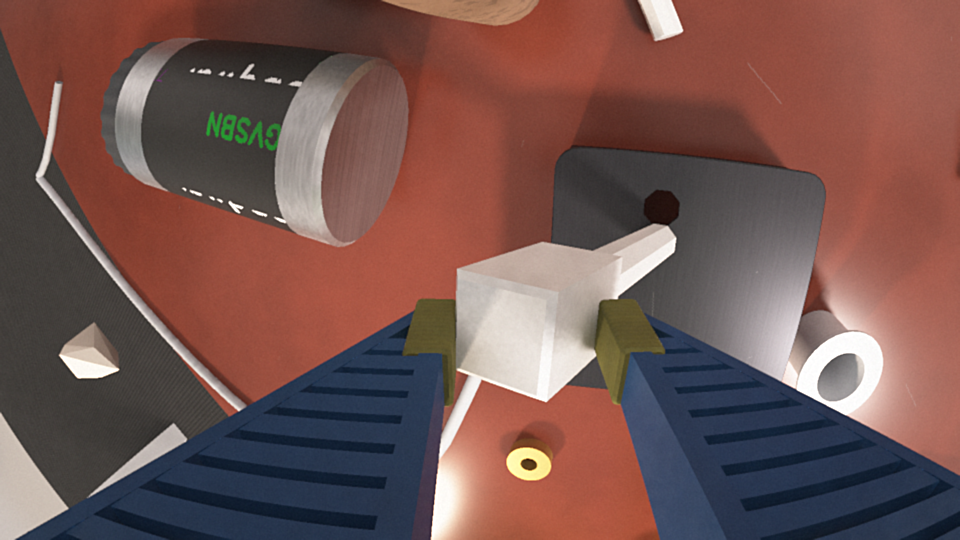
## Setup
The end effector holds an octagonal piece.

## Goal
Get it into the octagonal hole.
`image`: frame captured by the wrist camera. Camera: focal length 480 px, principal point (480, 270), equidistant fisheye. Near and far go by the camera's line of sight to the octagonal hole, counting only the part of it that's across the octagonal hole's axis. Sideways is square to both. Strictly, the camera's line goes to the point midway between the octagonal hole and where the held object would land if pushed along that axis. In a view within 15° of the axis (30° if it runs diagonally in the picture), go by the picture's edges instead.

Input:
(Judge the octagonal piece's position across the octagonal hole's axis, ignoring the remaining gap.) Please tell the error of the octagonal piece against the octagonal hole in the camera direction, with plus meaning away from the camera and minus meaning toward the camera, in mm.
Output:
+7.2 mm

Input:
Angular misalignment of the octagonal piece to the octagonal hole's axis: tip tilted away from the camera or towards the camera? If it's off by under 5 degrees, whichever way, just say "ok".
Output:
away

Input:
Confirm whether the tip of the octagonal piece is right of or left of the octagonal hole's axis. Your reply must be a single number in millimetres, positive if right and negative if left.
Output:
-5.3

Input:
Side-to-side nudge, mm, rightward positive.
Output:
5.3 mm
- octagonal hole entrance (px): (661, 208)
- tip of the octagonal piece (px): (659, 241)
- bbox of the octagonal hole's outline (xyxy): [643, 189, 679, 226]
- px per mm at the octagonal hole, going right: 3.2

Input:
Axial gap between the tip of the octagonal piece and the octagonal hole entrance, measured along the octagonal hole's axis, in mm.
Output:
Unclear when looking along the axis: probably 0 to 14 mm. A side view would help.
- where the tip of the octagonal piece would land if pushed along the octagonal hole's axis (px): (656, 236)
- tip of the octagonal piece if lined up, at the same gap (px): (664, 212)
